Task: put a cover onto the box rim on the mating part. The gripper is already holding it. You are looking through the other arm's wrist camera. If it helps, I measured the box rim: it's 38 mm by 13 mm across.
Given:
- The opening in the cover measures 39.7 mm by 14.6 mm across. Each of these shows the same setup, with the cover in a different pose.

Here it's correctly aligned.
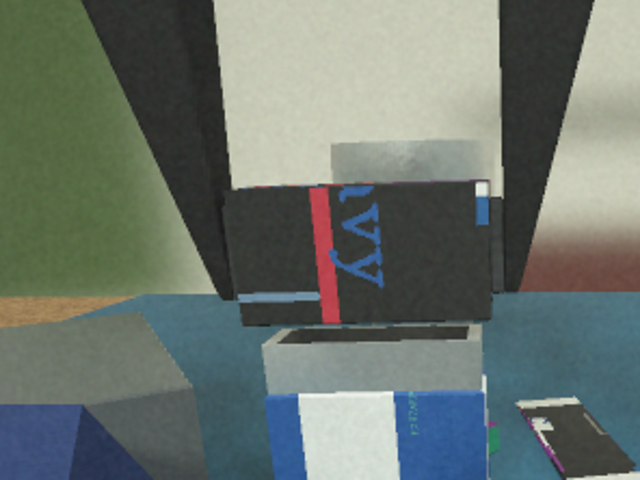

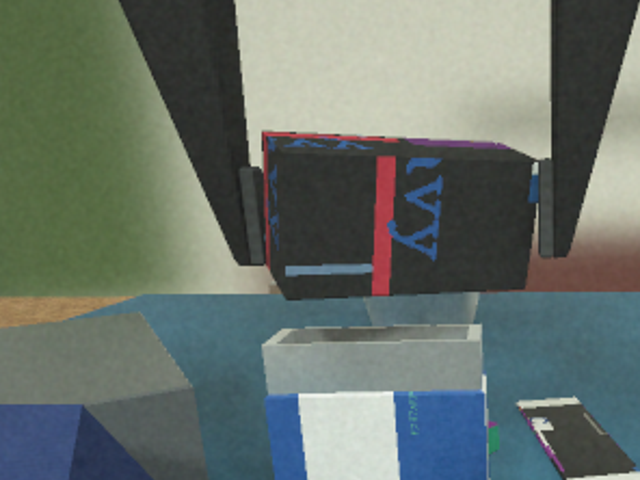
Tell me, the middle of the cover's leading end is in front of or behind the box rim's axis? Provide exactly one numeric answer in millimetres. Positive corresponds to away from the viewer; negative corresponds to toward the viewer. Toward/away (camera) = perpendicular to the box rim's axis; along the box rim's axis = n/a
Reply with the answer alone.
-1.3
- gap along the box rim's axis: 10.2 mm

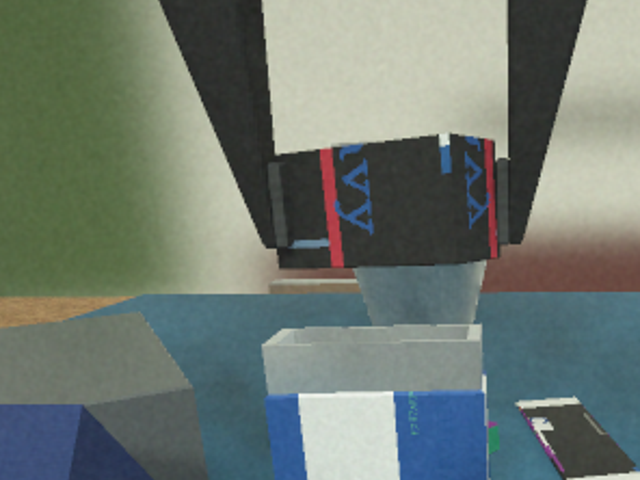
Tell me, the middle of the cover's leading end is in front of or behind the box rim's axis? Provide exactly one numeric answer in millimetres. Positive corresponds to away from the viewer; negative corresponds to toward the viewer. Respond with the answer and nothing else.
18.7
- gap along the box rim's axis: 10.0 mm

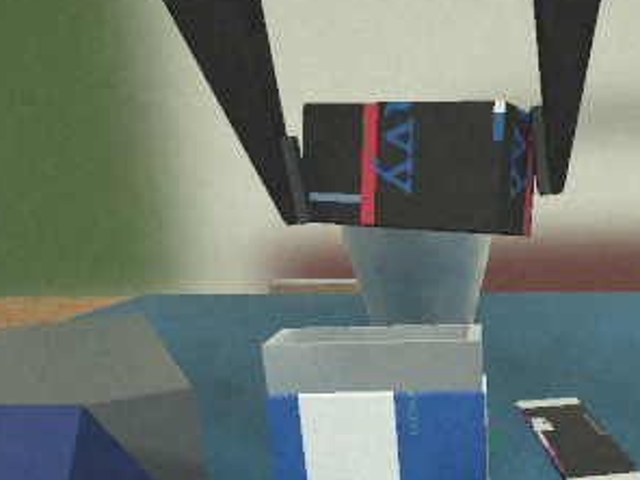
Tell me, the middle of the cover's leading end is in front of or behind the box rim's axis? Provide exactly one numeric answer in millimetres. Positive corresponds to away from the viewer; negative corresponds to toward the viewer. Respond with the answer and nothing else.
18.1
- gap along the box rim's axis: 16.7 mm

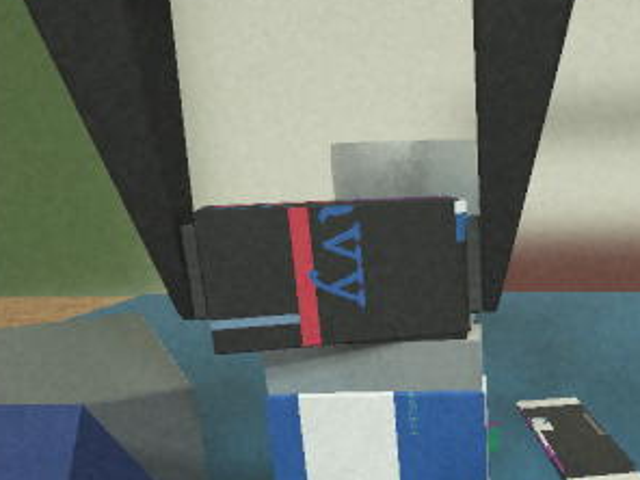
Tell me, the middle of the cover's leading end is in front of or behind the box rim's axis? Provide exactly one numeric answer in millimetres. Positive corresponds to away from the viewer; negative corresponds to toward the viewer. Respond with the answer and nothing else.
-1.6
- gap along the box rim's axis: 1.1 mm

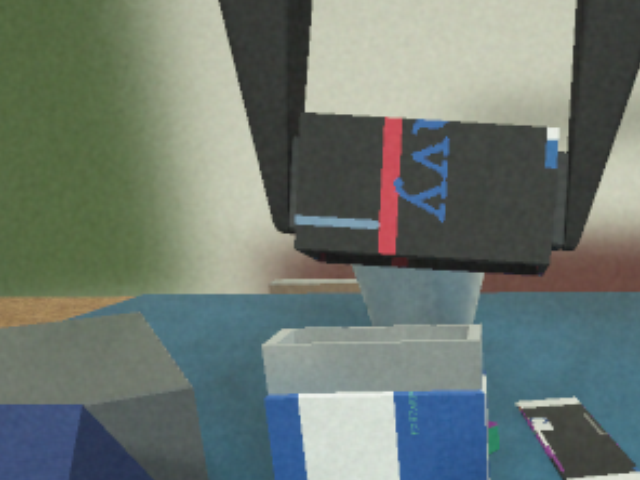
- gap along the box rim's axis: 12.4 mm
